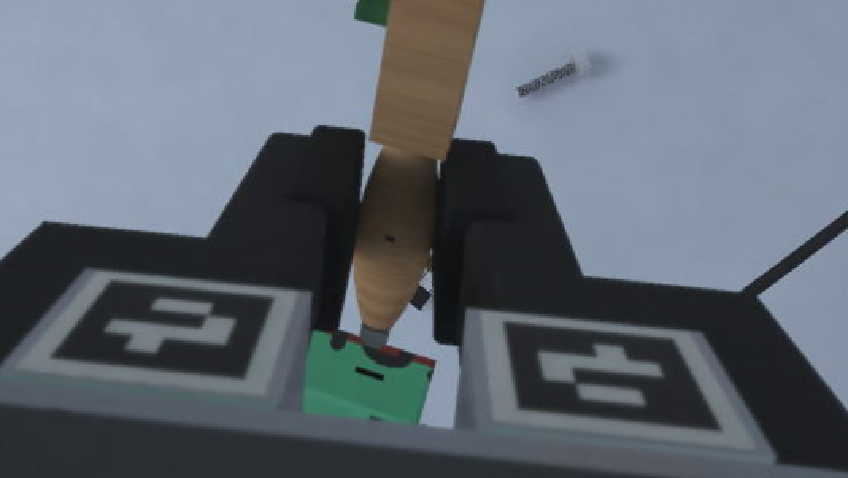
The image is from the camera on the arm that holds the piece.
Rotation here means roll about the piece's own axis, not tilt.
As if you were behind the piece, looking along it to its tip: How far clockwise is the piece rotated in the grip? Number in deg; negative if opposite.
10
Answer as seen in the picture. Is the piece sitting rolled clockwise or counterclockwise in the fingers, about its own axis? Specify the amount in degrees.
clockwise, 10°
